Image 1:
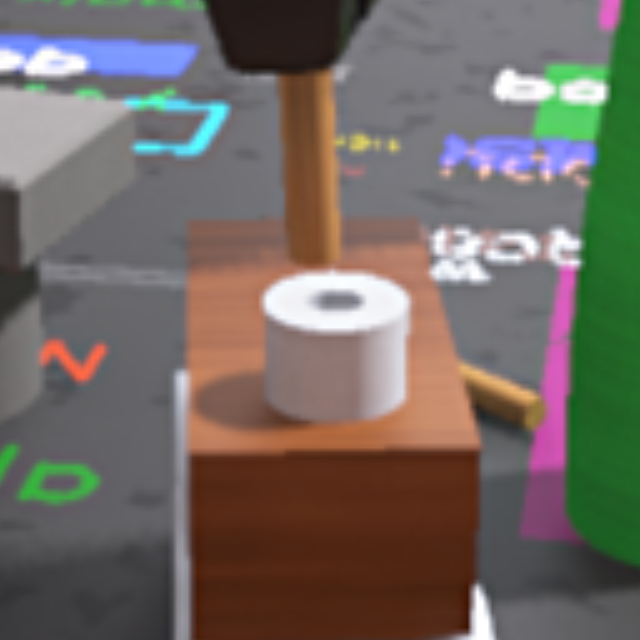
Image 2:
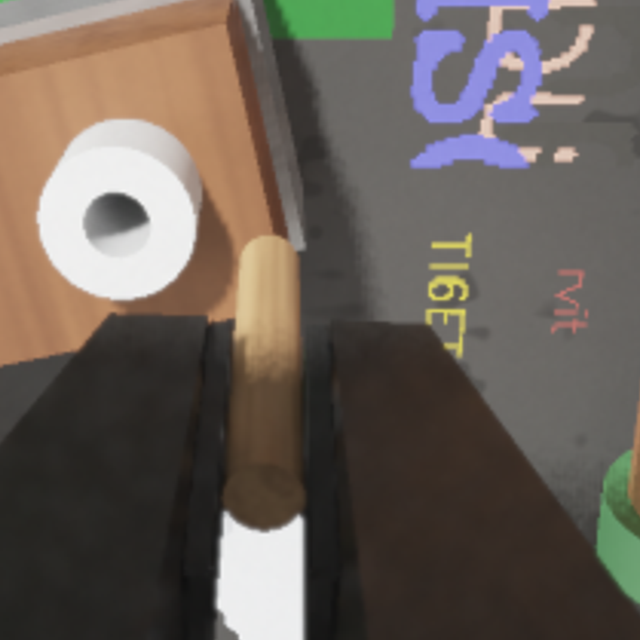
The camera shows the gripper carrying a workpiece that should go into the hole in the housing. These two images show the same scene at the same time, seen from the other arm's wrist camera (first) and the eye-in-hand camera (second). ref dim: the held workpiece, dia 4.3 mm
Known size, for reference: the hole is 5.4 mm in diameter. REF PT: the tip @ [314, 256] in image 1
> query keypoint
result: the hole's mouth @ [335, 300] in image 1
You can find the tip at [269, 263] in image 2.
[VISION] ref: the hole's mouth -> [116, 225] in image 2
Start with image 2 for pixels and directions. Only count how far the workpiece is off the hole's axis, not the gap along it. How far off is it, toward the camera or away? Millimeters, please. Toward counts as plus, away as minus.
+3 mm

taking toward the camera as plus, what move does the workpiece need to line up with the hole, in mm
-3 mm

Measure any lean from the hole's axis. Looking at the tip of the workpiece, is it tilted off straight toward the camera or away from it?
Toward

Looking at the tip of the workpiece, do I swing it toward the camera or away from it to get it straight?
Away
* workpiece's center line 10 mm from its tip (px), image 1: [308, 137]
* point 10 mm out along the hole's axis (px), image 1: [336, 192]
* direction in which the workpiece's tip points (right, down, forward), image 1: [0.04, 0.94, 0.33]
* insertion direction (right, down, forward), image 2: [0.01, -0.50, 0.86]
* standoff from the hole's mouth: 9 mm
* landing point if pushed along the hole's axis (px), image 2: [270, 224]
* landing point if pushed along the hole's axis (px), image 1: [313, 358]
